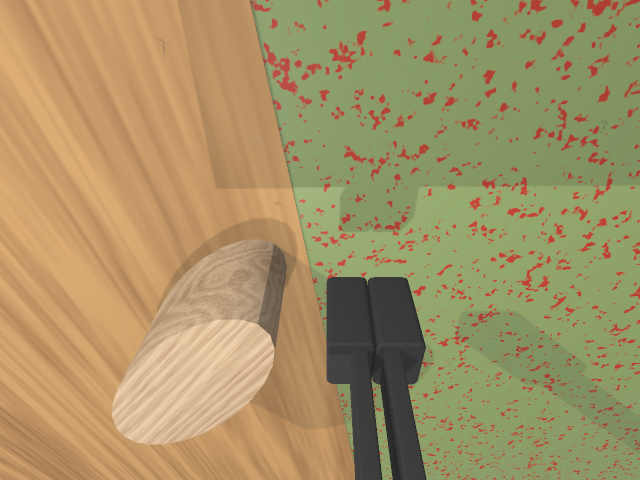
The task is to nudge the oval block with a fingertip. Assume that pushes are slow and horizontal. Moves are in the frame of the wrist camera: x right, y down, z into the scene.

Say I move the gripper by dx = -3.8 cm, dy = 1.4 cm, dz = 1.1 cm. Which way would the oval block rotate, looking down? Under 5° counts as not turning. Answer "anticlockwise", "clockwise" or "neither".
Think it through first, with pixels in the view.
The push goes from [365, 296] to [234, 338].
In the view, it goes mostly left.
The center of mass is at [202, 346]. Projected to the push's height, it's at [191, 377].
The push's line passes above the center of mass.
Pushing left, above the center of mass, turns it counterclockwise.
Answer: anticlockwise

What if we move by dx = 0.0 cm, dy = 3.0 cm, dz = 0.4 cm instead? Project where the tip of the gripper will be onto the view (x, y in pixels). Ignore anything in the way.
[363, 399]

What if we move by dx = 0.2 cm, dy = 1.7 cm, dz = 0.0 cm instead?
[371, 361]

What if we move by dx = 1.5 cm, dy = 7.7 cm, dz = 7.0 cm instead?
[377, 437]

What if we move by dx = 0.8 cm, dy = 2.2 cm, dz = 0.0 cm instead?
[395, 377]

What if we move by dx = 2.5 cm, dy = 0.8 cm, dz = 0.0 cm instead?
[459, 327]

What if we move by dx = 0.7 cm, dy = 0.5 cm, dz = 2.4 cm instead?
[377, 301]
